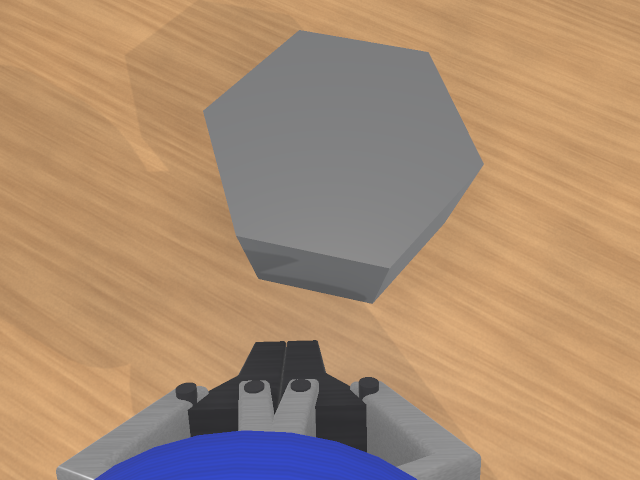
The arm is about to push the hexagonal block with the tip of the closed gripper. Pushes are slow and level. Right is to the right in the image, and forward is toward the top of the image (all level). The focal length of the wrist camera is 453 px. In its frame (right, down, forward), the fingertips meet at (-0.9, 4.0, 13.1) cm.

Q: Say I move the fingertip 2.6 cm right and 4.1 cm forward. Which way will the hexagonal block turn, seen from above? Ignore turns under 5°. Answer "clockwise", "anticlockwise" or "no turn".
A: anticlockwise

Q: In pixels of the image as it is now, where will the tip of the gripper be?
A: (372, 246)
